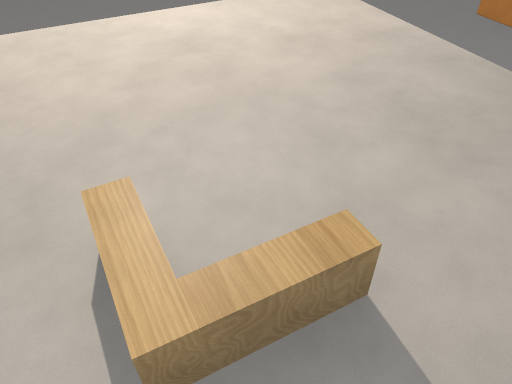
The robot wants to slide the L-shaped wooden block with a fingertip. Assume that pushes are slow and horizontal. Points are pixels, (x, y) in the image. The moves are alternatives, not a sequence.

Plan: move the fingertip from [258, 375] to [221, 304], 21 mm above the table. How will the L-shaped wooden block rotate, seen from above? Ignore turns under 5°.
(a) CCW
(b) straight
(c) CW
b

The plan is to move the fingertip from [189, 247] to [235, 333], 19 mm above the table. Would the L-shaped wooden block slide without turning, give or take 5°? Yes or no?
Yes

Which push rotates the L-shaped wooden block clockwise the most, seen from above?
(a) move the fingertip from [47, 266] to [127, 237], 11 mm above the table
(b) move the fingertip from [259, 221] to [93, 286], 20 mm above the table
(a)

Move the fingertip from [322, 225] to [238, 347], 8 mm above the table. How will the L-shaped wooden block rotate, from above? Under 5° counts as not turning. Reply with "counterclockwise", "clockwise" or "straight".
clockwise

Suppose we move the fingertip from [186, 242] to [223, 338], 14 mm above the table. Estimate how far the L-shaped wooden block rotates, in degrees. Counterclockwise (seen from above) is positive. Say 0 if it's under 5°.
0

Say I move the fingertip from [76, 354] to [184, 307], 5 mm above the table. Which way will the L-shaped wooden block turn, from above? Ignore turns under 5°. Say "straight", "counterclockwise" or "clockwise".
straight
